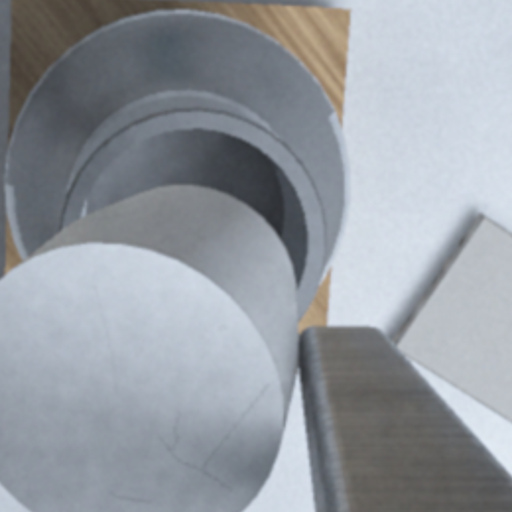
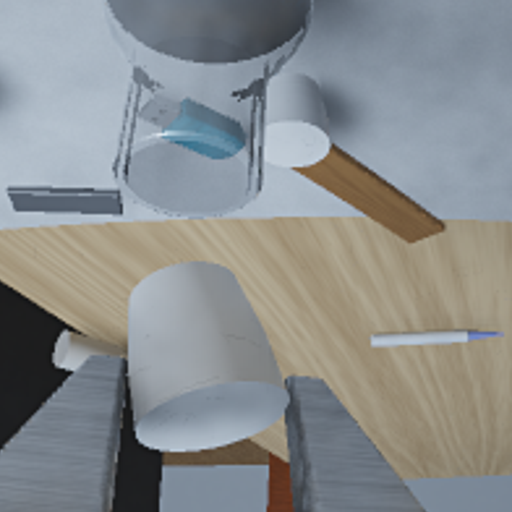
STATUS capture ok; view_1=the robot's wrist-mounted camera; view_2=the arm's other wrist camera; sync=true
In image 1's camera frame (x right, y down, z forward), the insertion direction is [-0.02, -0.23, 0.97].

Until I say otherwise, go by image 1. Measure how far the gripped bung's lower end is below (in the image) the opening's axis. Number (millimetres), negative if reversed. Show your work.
Leading end at (189, 289), opening at (193, 244)
Gap along the axis ≈ 26.3 mm
Pushed straight in, it lands at (180, 246)
Its miss has a component of 2.2 px toward the bottom of the picture
Scale that way ≈ 8.69 px/mm
Offset = 2.2 / 8.69 = 0.3 mm
Final answer: +0.3
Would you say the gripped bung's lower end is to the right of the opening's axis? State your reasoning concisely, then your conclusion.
Leading end at (189, 289), opening at (193, 244)
Gap along the axis ≈ 26.3 mm
Pushed straight in, it lands at (180, 246)
Its miss has a component of 12.9 px left
Scale that way ≈ 8.76 px/mm
Offset = 12.9 / 8.76 = 1.5 mm
Final answer: No
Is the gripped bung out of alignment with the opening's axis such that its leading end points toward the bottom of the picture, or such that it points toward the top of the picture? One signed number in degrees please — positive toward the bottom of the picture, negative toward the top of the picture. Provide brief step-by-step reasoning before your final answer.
Leading end at (189, 289)
20 mm back along its center line: (135, 374)
If it were straight, that would be at (198, 334)
The difference has a component of 42.6 px toward the bottom of the picture
At about 11.78 px/mm, that's 42.6 / 11.78 = 3.6 mm
Its tail end leans asin(3.6 / 20) = 10° that way, so its leading end points toward the top of the picture
Final answer: -10
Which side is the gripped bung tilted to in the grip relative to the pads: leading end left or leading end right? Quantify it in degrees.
Right, 15°
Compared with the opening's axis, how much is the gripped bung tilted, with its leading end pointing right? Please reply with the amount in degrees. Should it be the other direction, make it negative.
+15
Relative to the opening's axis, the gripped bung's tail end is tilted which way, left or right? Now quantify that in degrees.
Left, 15°
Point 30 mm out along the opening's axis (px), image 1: (206, 293)
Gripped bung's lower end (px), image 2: (183, 295)
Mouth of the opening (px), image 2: (187, 179)
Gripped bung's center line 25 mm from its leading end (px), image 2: (212, 415)
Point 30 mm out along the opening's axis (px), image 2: (173, 313)
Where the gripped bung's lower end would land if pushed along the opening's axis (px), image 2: (194, 179)
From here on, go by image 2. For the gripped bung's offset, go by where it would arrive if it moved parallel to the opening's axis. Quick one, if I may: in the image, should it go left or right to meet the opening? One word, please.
left
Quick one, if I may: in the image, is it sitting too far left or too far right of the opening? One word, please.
right
